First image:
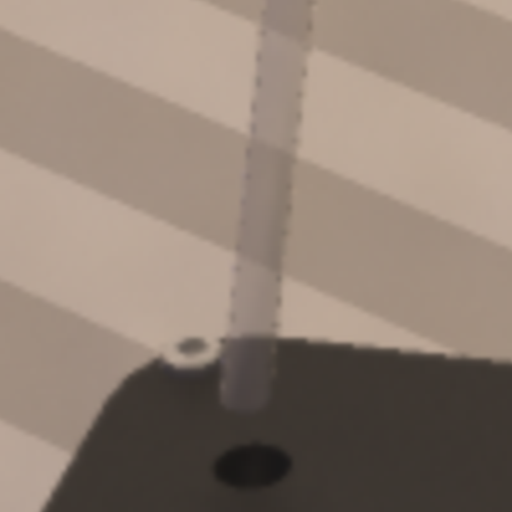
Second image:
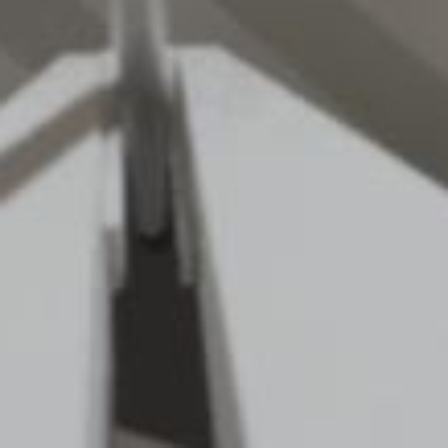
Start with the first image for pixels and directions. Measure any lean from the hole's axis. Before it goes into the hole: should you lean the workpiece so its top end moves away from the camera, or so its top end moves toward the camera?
toward

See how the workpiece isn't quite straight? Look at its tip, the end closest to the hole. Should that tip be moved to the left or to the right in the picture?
Right

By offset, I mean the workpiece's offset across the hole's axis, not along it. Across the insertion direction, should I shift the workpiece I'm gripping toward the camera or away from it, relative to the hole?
I should shift it toward the camera.

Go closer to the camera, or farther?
Closer.

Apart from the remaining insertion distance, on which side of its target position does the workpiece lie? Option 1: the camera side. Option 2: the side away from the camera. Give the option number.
2
